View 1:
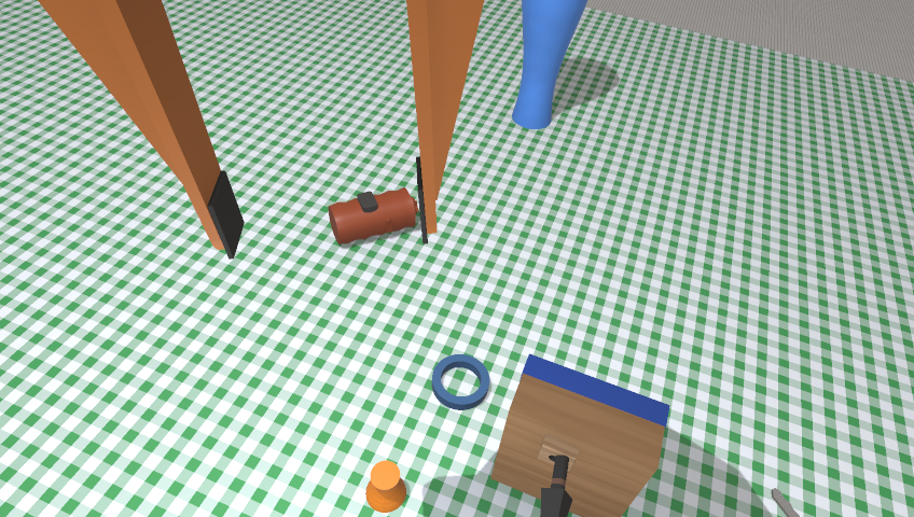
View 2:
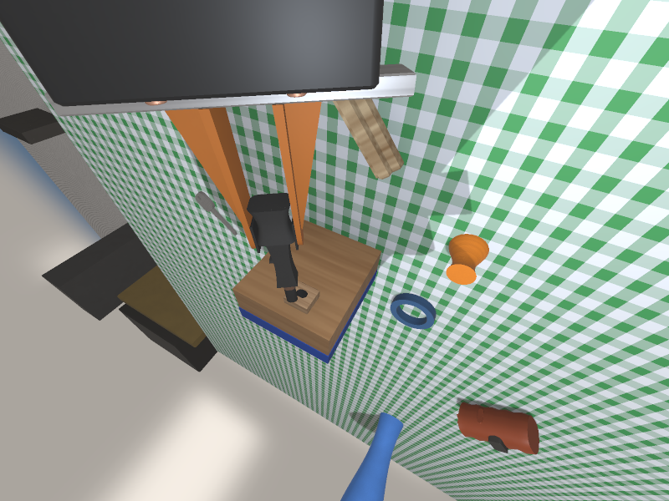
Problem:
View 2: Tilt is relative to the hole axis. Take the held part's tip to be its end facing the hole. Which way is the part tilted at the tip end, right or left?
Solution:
Right

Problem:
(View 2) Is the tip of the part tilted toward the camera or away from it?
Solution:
toward

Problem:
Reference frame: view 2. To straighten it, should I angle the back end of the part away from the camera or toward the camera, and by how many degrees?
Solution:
Toward the camera, 6.3 degrees

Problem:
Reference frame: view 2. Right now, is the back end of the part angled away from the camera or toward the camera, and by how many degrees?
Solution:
Away from the camera, 6.3 degrees

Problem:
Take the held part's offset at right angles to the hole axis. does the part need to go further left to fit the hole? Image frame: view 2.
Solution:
no

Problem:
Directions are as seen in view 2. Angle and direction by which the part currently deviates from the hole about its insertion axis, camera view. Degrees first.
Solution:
32.4° counterclockwise

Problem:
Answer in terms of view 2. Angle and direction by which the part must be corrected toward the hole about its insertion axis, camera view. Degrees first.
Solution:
32.4° clockwise

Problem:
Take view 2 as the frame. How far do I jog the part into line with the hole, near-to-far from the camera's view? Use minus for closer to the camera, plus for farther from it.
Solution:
+3.9 mm

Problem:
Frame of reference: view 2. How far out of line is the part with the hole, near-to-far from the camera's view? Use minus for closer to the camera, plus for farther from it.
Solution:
-3.9 mm
